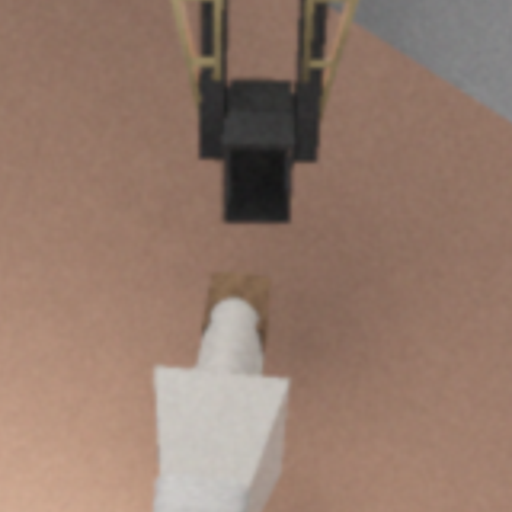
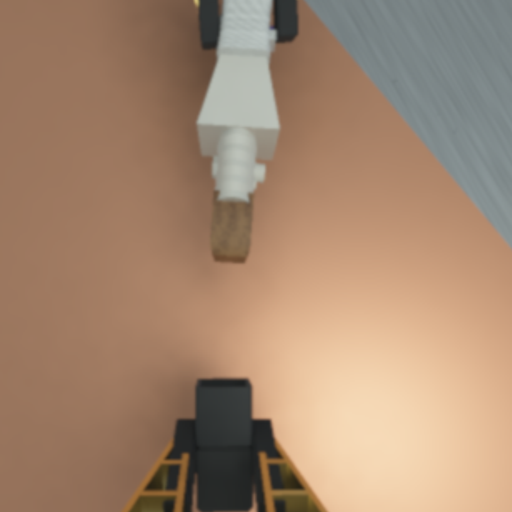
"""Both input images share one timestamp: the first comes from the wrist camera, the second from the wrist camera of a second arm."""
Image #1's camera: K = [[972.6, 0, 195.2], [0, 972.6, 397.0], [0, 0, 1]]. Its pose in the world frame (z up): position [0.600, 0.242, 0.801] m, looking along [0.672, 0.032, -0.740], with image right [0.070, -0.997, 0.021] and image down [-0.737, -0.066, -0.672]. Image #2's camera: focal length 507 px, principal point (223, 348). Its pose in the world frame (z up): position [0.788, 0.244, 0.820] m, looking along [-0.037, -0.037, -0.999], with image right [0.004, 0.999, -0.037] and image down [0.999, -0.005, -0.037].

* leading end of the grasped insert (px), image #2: (229, 259)
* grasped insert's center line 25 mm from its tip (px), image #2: (235, 179)
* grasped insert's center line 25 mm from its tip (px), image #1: (227, 380)
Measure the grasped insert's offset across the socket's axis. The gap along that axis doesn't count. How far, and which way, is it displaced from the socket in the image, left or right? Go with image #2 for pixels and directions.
2.1 mm right
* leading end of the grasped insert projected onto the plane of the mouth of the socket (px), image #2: (230, 379)
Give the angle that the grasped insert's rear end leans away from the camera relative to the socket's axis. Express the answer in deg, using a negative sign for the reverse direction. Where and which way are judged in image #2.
3.6
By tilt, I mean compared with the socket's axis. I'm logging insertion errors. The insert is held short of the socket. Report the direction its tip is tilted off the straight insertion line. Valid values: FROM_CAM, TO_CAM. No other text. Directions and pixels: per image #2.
TO_CAM
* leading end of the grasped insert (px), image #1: (242, 298)
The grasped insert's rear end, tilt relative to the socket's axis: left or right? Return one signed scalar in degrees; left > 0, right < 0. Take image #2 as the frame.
-4.4
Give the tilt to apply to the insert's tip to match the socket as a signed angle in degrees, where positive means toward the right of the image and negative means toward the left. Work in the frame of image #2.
+4.4°
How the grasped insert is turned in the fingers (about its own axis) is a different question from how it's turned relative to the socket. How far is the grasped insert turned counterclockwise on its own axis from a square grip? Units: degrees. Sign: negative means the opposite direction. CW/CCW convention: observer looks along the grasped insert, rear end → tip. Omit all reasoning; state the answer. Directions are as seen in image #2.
0.5
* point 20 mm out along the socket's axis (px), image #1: (255, 229)
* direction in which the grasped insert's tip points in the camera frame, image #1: [0.14, -0.70, 0.70]
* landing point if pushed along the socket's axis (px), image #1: (247, 206)
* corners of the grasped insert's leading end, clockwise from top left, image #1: (219, 271), (266, 275), (263, 325), (218, 320)
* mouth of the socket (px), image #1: (257, 185)
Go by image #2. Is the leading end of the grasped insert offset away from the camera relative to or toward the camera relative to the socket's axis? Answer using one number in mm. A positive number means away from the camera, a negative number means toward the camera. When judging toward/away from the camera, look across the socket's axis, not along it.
5.9
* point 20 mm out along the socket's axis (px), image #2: (222, 317)
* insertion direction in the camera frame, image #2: [0.01, 1.00, 0.07]
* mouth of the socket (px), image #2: (223, 382)
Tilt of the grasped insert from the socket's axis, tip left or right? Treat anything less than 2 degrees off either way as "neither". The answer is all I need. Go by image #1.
right
